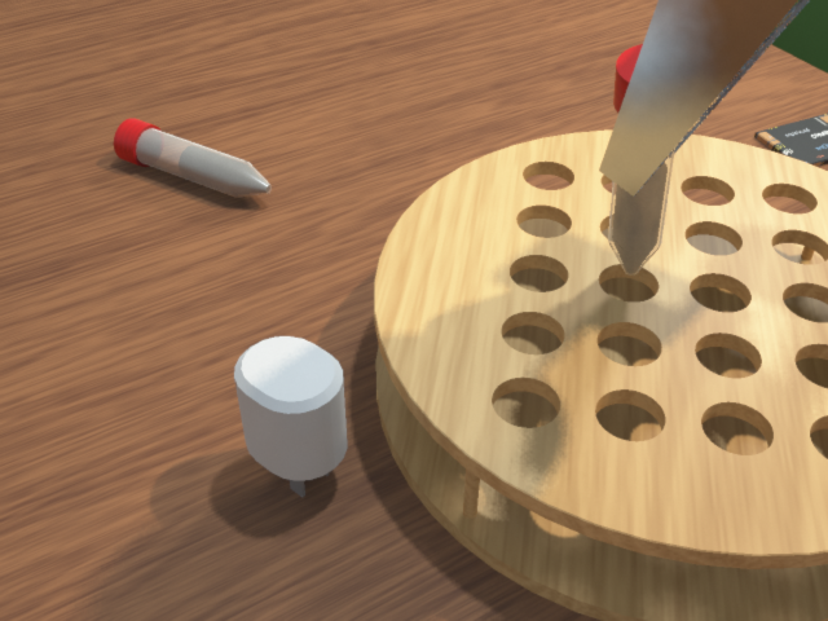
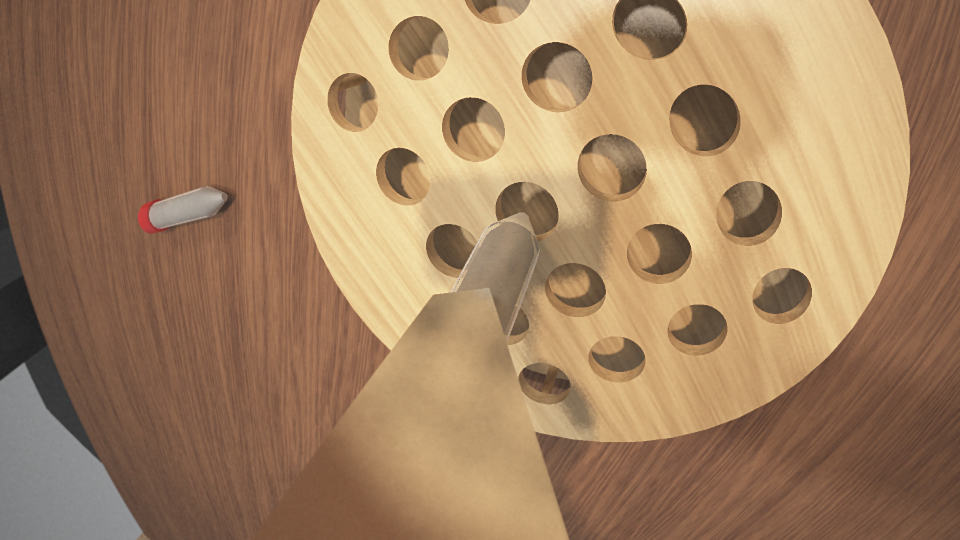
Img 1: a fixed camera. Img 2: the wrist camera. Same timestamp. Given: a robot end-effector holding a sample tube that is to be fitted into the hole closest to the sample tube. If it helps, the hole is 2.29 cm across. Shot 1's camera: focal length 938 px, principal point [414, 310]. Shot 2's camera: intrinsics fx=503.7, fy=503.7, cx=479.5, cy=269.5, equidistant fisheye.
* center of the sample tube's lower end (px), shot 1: [631, 271]
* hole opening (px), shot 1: [628, 282]
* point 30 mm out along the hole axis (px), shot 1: [641, 219]
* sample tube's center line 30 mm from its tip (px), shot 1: [637, 213]
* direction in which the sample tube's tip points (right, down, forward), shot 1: [0.10, 0.64, 0.76]
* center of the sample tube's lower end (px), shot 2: [522, 218]
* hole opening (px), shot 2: [526, 212]
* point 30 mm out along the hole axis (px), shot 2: [501, 248]
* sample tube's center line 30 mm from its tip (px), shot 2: [498, 271]
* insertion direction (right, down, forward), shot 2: [0.32, -0.46, 0.83]
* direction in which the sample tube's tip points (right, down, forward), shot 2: [0.30, -0.60, 0.74]
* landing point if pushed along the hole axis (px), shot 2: [526, 212]
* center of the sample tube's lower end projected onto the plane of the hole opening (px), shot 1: [628, 282]
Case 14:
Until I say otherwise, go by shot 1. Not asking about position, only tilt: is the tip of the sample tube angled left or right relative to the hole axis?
right
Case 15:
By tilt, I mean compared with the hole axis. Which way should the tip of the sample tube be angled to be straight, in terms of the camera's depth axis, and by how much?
Toward the camera, 9.4°
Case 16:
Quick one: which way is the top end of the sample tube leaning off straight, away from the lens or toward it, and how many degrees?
Toward the lens, 9.4°
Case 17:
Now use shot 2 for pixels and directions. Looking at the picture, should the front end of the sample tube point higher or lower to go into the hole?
lower
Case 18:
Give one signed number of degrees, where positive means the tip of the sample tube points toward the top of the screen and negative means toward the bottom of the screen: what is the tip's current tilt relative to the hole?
9.9
